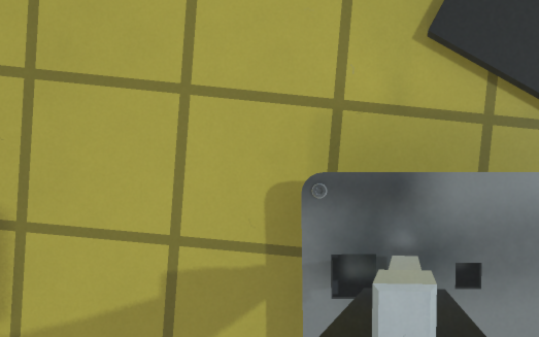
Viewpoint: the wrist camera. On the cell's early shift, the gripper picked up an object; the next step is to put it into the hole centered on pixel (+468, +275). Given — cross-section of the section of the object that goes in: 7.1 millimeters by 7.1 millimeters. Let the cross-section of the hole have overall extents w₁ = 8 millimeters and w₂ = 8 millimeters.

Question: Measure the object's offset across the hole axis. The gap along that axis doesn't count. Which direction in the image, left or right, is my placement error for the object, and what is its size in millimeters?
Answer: Left, 19 mm
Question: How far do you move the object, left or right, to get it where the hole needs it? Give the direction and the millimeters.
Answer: 19 mm right
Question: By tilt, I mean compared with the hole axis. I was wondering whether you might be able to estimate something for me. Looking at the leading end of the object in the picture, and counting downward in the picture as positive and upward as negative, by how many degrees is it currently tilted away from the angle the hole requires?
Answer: +3°
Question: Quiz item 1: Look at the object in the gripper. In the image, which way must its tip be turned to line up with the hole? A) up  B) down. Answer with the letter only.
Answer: A
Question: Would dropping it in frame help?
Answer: Yes
